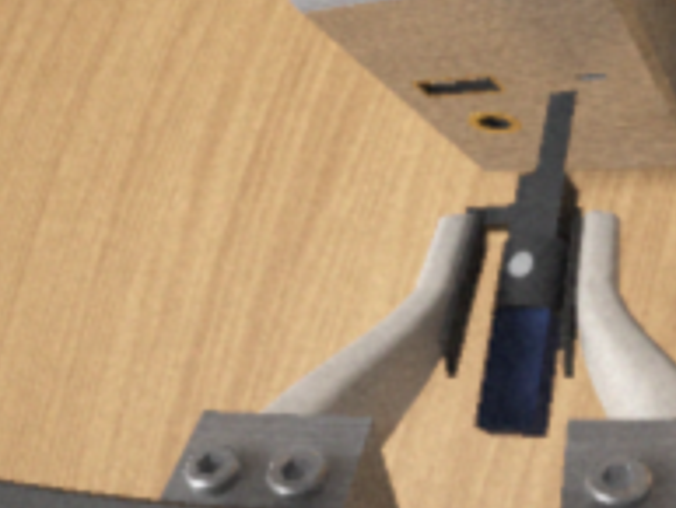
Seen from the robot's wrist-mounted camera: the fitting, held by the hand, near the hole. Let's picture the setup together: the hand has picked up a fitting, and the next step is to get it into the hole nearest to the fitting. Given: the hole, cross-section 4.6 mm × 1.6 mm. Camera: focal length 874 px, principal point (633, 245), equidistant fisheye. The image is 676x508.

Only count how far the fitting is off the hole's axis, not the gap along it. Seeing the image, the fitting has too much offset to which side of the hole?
The left
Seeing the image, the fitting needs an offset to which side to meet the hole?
The right
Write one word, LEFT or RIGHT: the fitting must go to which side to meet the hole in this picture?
RIGHT
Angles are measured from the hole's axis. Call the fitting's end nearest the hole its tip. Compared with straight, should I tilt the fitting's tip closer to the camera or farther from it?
Closer to the camera.
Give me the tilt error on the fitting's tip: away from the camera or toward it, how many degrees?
Away from the camera, 10°
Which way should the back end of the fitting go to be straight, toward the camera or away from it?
Away from the camera, by 10°.
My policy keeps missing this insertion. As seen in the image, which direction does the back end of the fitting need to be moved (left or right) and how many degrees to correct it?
Right, 3 degrees
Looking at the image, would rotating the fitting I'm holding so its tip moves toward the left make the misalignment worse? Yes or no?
No
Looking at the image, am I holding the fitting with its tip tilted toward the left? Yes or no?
No
